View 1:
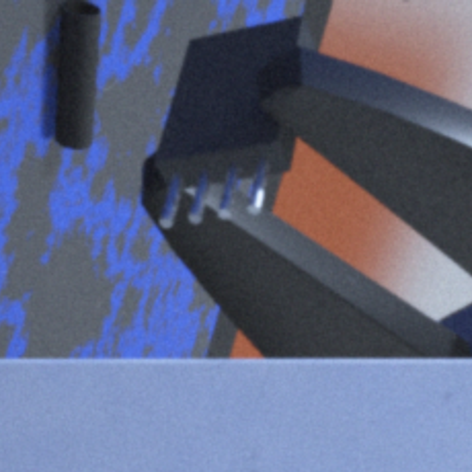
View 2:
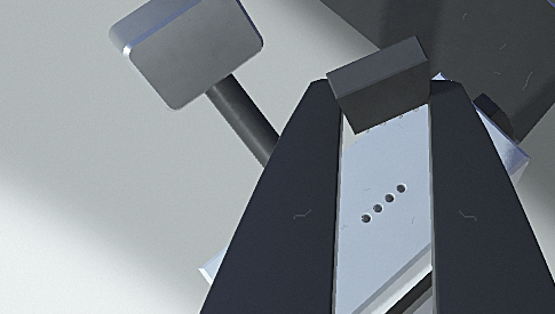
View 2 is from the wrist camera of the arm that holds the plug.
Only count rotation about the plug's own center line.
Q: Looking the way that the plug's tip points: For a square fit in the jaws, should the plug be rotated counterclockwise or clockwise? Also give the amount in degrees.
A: 24 degrees clockwise

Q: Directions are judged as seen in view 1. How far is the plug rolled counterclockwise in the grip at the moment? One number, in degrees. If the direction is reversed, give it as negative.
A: -24

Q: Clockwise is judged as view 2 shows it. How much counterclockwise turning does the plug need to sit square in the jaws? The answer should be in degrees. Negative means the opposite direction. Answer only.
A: -24
